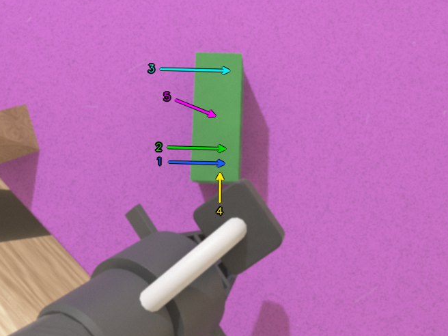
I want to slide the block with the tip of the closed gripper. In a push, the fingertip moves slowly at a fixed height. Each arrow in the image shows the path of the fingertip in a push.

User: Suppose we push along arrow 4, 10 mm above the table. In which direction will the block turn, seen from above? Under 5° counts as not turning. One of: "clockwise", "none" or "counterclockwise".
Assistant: none
